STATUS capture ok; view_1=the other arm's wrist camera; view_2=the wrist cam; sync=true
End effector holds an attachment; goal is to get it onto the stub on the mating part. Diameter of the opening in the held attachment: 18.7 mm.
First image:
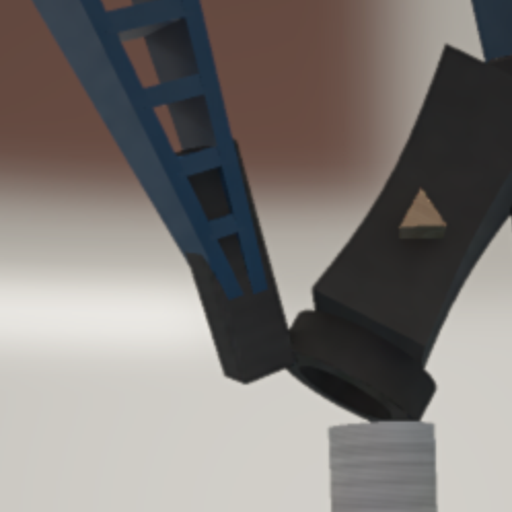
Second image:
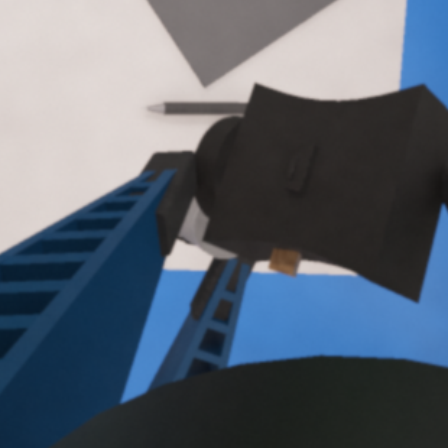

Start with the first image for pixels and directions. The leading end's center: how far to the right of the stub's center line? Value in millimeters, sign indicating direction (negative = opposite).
-6
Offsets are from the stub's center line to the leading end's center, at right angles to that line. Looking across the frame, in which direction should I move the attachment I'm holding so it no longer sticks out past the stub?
To the right.
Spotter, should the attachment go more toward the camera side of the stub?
Yes
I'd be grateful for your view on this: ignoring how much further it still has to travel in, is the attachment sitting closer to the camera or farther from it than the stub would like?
farther
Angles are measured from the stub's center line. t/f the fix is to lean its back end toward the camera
true
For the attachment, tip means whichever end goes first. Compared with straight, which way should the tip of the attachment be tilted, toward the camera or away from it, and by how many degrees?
Away from the camera, 8°
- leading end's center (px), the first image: x=345, y=393
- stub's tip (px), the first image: x=381, y=426
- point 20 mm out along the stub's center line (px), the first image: x=377, y=302
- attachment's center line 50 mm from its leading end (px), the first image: x=474, y=154
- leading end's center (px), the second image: x=231, y=170
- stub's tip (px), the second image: x=225, y=226
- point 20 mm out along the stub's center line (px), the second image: x=246, y=235
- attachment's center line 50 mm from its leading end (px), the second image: x=403, y=193
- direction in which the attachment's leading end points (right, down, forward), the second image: [-0.75, -0.07, 0.65]
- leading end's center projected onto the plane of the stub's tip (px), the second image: x=224, y=169
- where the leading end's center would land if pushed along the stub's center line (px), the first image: x=346, y=433
